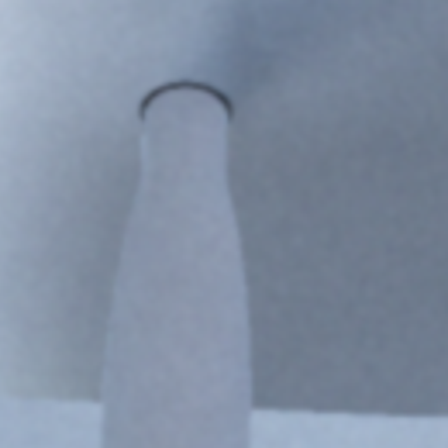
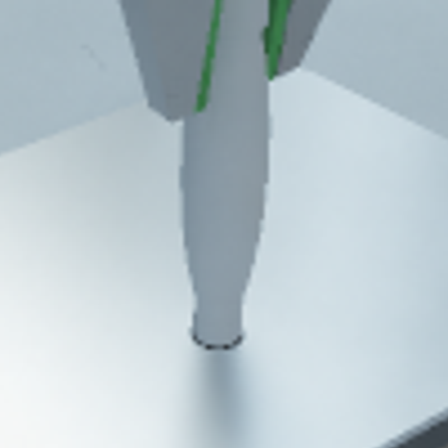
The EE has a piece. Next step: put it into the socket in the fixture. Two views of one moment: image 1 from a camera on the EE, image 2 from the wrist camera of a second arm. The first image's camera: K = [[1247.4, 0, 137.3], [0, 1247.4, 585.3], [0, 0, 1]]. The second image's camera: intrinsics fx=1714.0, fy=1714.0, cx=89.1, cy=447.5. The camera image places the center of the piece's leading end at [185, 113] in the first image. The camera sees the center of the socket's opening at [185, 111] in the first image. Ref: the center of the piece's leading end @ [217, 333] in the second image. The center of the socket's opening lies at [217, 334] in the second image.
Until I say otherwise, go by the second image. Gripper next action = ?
It's lined up and straight, so guide it straight in.
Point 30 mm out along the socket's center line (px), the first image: [175, 428]
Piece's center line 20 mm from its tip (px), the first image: [179, 319]
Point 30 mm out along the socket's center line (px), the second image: [224, 156]
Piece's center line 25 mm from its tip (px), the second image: [223, 186]
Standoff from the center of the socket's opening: 0.1 mm
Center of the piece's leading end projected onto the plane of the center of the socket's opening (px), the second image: [217, 334]
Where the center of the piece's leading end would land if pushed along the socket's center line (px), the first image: [185, 111]
